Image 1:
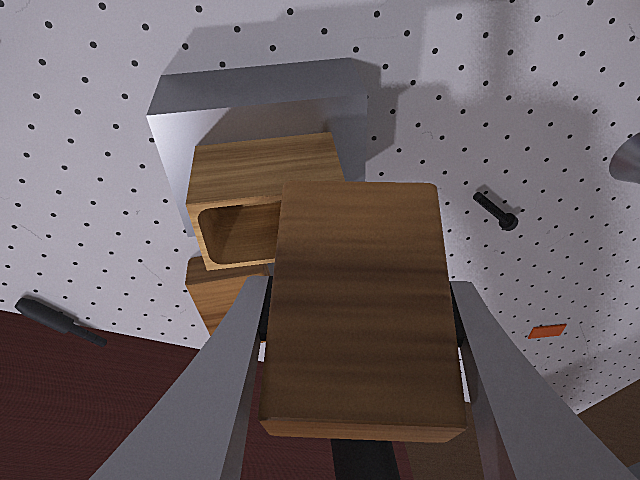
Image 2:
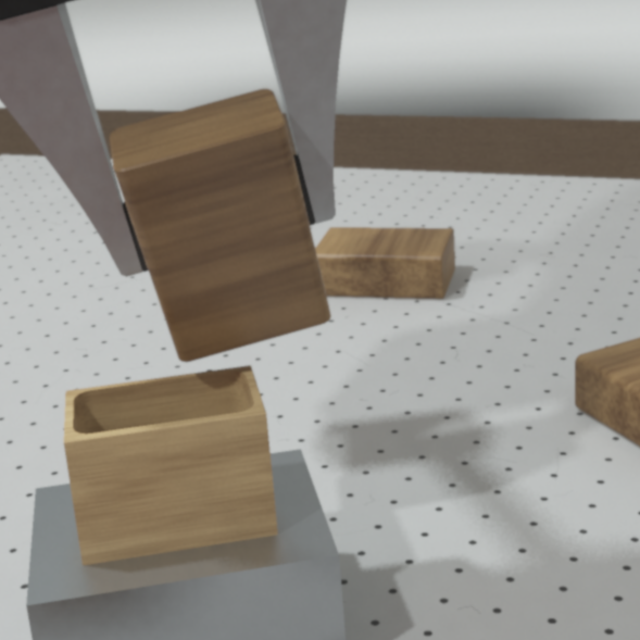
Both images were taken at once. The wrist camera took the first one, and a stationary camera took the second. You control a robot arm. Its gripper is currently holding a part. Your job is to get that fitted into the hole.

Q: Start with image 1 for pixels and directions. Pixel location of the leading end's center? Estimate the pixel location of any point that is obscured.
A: (357, 204)

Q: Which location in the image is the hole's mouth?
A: (272, 231)

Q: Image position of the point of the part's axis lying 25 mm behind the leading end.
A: (358, 269)

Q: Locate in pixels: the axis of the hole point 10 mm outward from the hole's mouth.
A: (273, 249)

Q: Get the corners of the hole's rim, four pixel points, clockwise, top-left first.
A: (194, 209), (339, 193), (341, 250), (211, 266)

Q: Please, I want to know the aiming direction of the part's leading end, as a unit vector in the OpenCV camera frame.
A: [0.04, -0.85, 0.53]

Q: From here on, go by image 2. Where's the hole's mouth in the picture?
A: (162, 400)

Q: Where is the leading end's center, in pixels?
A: (250, 319)

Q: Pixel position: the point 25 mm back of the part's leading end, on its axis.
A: (232, 257)

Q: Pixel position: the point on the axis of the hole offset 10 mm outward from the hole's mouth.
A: (158, 371)

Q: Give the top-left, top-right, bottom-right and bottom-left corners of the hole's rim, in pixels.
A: (73, 392), (244, 368), (256, 409), (72, 436)

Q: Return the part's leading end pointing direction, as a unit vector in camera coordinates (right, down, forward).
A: [0.20, 0.80, 0.57]

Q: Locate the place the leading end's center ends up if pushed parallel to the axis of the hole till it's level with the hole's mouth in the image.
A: (254, 360)

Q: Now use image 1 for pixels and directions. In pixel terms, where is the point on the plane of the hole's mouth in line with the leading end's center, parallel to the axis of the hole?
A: (350, 180)

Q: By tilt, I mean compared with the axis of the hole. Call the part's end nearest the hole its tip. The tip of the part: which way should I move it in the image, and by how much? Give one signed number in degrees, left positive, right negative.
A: 11°

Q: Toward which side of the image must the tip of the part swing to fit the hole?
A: Left

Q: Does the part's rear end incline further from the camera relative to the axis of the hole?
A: Yes

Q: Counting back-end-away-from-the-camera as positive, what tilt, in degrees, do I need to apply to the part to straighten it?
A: -14 degrees

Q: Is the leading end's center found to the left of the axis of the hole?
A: No

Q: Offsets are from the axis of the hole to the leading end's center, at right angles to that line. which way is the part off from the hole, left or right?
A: right

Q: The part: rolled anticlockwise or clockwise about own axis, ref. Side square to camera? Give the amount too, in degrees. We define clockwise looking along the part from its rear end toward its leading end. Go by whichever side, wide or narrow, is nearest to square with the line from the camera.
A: Clockwise, 3°

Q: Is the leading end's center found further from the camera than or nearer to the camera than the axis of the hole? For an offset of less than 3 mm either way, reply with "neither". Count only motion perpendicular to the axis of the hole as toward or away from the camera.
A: Nearer

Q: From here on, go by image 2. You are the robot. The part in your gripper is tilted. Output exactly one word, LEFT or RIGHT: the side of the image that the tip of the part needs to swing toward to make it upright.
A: LEFT

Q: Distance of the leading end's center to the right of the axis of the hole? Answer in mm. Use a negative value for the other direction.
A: 30

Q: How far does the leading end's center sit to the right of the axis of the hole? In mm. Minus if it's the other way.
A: 30
